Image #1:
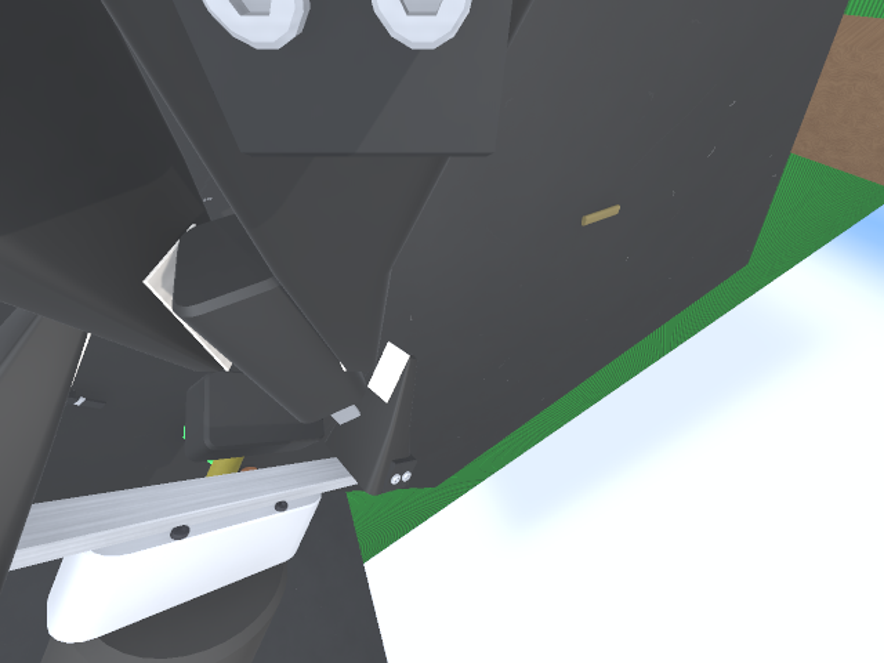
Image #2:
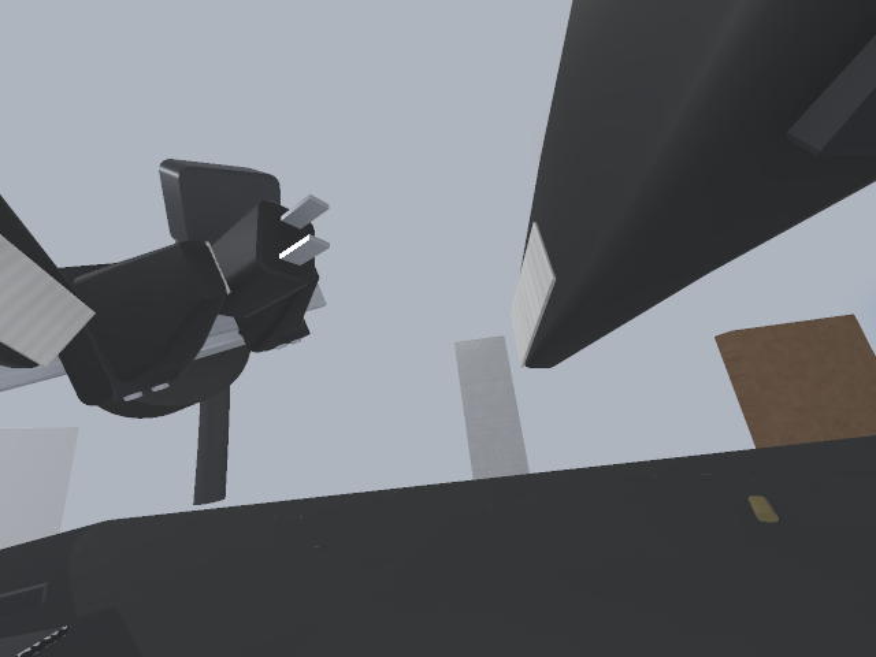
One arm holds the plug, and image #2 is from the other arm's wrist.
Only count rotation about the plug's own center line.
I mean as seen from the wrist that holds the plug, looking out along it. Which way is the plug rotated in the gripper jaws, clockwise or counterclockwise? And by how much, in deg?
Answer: counterclockwise, 24.6°

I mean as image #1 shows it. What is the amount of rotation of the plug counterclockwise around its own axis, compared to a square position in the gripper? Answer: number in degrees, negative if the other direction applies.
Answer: +24.6

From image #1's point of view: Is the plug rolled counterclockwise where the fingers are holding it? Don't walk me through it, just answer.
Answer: yes

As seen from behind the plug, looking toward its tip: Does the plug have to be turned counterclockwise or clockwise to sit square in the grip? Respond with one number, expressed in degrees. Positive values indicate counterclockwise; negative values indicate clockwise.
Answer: -24.6
